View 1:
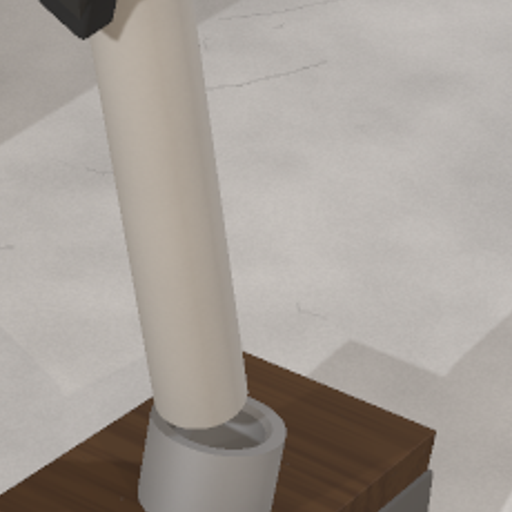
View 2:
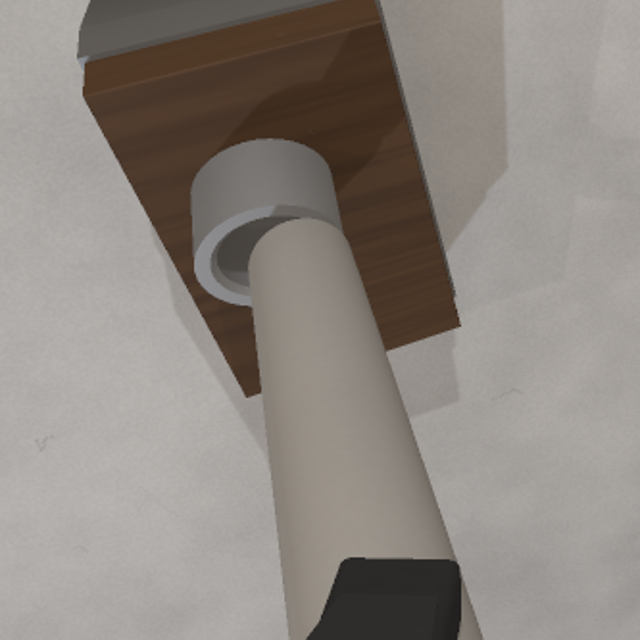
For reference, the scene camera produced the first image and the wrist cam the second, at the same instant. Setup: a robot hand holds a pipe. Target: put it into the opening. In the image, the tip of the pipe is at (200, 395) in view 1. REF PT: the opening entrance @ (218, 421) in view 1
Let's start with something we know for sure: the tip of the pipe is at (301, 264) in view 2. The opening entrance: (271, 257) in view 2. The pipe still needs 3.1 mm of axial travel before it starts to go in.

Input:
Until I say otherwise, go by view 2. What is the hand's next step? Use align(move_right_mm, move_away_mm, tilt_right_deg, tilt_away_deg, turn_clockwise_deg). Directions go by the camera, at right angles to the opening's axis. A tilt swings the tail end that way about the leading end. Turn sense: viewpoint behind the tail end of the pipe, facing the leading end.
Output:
align(-4.2, 0.4, -1, 22, 0)
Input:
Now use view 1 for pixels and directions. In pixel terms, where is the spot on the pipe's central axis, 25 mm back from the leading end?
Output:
(183, 283)
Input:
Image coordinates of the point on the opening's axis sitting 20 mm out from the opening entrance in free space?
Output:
(238, 314)
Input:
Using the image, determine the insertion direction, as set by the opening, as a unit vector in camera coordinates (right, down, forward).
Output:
[-0.13, 0.88, 0.45]
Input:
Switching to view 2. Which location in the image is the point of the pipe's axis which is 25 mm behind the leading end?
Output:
(319, 344)
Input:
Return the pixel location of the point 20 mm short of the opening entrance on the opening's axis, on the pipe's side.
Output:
(284, 359)
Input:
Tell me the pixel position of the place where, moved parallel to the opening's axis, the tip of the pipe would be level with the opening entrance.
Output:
(299, 250)
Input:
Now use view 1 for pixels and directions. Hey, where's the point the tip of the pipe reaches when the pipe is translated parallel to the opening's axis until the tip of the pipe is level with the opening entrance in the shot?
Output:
(198, 411)
